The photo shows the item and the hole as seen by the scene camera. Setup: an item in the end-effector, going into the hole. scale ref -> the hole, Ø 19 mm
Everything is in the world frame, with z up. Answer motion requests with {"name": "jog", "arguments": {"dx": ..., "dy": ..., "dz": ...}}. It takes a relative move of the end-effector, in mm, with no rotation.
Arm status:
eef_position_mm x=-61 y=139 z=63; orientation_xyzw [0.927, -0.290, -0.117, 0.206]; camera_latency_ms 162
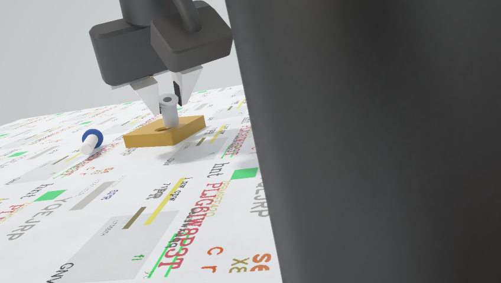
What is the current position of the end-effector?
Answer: x=-61 y=139 z=63

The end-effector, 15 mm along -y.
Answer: {"name": "jog", "arguments": {"dx": 0, "dy": -15, "dz": 0}}
